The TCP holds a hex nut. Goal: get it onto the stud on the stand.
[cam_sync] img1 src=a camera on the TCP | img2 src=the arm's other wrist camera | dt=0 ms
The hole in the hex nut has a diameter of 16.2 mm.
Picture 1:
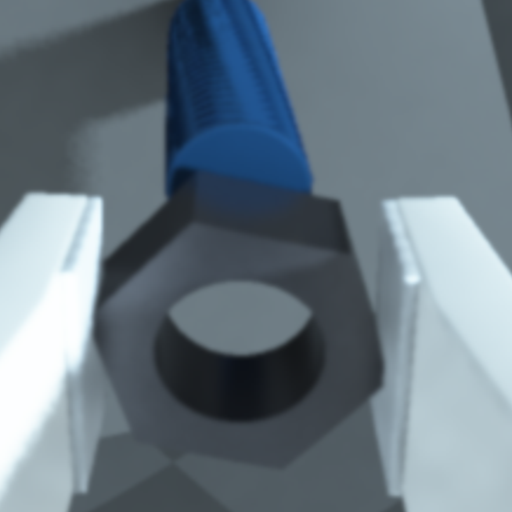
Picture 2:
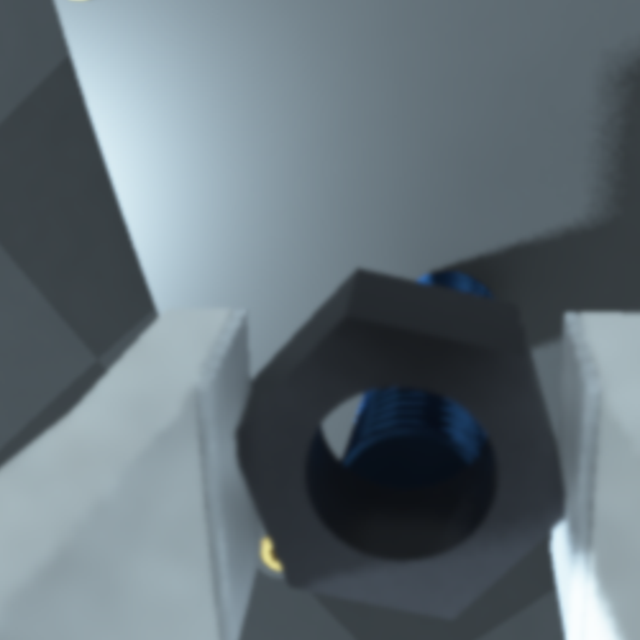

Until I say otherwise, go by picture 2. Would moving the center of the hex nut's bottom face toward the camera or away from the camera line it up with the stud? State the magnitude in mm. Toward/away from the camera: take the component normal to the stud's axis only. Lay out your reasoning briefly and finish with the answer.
Picture 2: leading end at (406,412), stud at (409,501)
Picture 1: leading end at (240,290), stud at (239,191)
Let g be the gap along the axis, d the offset away from picture 2's camera, and s the offset to the right in picture 2
s ≈ -2.3 mm
In picture 2 it looks -8.1 mm out along the axis: 0.44 g + 0.9 d + 0.02 s = -8.1
In picture 1 it looks 10.8 mm out along the axis: 0.42 g - 0.86 d - 0.3 s = 10.8
Solving: g = 2.9 mm, d = -10.4 mm
Final answer: 10.4 mm away
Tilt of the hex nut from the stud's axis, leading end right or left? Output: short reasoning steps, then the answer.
Leading end at (406,412)
10 mm back along its center line: (402,458)
If it were straight, that would be at (395,454)
The difference has a component of 7.9 px right
At about 11.63 px/mm, that's 7.9 / 11.63 = 0.7 mm
Its back end leans asin(0.7 / 10) = 4° that way, so its leading end points left
Final answer: left
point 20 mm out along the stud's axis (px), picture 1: (252,282)
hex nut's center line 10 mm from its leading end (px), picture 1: (239,336)
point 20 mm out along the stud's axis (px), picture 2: (389,604)
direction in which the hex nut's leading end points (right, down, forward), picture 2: [-0.10, -0.42, 0.90]
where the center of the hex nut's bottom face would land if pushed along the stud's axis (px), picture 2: (408,401)
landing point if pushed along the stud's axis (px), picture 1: (238,278)
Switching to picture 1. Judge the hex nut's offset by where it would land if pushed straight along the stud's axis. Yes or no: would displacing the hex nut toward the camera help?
Yes
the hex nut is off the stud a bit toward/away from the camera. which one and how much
away, 10.6 mm
